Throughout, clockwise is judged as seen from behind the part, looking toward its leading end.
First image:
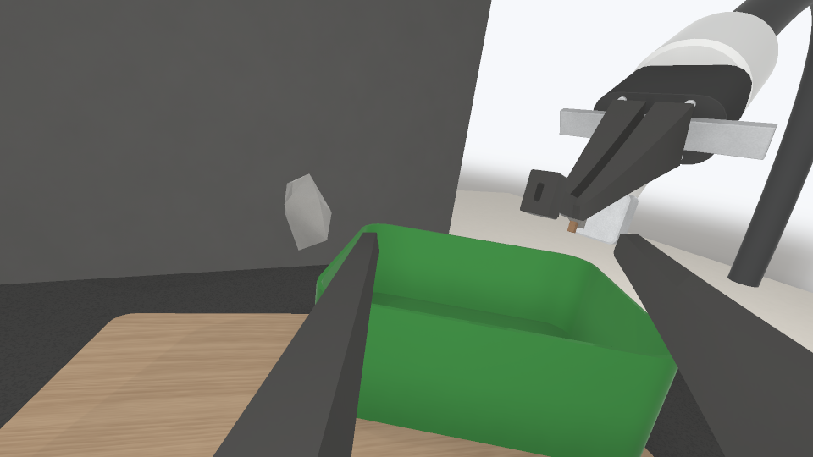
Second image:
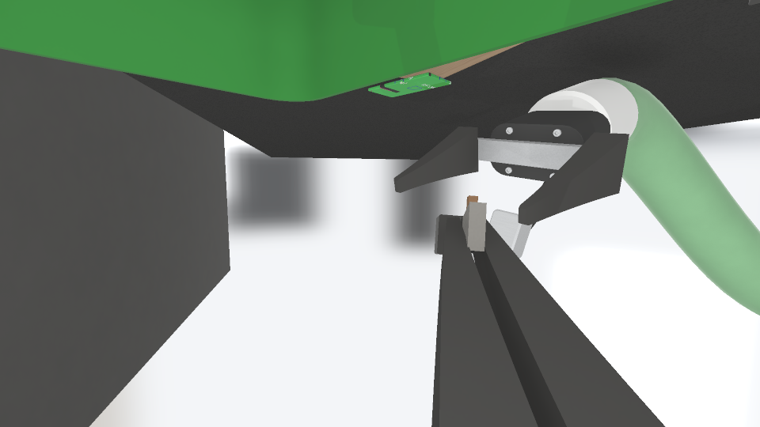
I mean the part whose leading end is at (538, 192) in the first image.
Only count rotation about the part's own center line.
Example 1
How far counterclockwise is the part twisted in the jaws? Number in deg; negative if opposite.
-4

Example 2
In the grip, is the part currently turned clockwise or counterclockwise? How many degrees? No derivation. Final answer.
clockwise, 4°

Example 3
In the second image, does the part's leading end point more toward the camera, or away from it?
away
